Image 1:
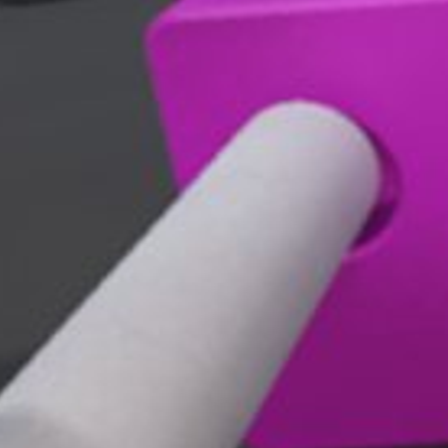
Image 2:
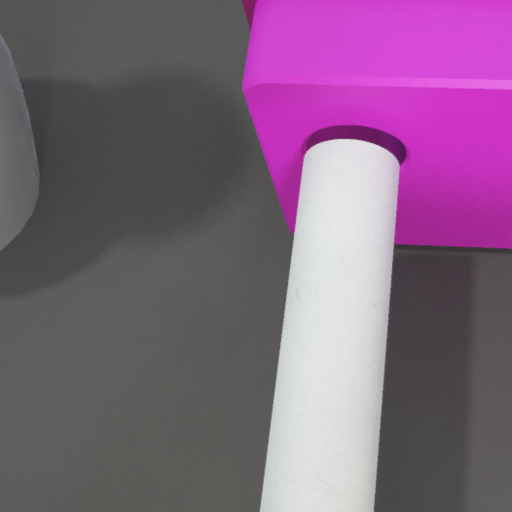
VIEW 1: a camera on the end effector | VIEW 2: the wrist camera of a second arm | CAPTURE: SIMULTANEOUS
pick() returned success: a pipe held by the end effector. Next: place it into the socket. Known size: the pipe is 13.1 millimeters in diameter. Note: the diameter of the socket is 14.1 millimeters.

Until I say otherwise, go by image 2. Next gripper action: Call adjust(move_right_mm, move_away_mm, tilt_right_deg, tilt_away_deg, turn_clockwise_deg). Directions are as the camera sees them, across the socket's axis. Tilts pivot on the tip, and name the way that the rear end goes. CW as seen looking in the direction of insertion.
adjust(0.5, 2.7, 0, 0, 0)
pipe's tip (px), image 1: (306, 172)
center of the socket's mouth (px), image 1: (321, 187)
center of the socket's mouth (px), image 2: (356, 155)
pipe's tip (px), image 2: (351, 165)
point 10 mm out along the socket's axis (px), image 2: (349, 218)
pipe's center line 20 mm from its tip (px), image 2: (338, 300)
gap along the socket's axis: 3.3 mm
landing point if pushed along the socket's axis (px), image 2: (353, 144)
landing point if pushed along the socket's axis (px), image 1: (314, 160)
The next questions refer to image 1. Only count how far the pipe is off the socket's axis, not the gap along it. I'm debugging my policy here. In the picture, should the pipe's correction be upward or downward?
Downward
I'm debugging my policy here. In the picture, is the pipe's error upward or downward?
Upward
